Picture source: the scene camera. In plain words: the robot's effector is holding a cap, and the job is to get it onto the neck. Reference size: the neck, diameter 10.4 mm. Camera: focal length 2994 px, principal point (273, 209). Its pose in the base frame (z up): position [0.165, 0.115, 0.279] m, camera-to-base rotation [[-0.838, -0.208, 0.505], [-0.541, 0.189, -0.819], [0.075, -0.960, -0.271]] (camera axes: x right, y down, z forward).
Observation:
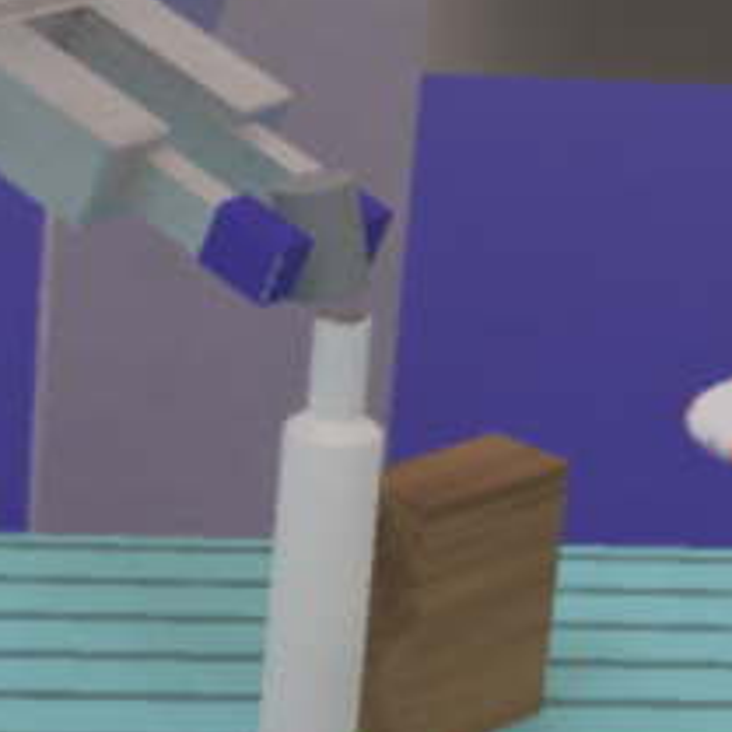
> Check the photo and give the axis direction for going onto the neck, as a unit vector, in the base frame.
[0.00, 0.00, -1.00]

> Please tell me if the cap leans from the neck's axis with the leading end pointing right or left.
Right

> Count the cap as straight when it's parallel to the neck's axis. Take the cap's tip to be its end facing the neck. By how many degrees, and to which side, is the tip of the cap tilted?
12° to the right

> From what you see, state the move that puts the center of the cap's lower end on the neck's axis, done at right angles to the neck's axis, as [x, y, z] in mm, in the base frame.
[-4.8, 1.6, 0.0]

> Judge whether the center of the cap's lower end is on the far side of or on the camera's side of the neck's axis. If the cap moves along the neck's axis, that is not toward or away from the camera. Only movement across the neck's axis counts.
Far side

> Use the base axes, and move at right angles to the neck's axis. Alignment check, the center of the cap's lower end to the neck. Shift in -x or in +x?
-x
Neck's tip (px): (343, 316)
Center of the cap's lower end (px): (327, 291)
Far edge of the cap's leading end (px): (328, 279)
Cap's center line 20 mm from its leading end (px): (313, 188)
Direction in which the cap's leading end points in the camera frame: [0.13, 0.96, 0.24]
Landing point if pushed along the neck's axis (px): (325, 308)
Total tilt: 12°
